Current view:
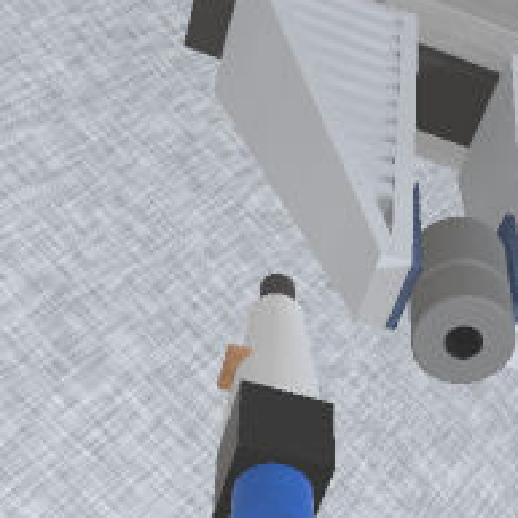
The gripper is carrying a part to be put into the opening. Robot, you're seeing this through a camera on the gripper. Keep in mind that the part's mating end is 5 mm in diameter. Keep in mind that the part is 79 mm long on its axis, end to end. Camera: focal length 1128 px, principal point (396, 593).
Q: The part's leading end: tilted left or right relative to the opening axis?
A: Left
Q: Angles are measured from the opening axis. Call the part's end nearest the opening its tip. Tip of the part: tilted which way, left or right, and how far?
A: 3° to the left
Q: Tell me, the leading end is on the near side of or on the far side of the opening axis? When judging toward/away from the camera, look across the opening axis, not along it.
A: Near side
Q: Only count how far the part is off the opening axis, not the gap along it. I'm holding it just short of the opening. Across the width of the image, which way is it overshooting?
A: To the left.
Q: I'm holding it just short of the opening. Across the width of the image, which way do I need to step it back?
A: To the right.
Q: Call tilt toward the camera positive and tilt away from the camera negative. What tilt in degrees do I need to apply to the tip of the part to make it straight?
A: +2°
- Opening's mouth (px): (463, 342)
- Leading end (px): (277, 287)
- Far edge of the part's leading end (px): (278, 300)
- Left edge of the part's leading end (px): (262, 287)
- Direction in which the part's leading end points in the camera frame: [-0.06, -0.72, 0.69]
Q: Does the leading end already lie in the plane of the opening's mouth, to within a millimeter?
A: Yes
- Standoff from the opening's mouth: 0.03 cm
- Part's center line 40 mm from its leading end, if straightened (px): (257, 475)
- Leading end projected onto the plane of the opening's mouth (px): (277, 285)
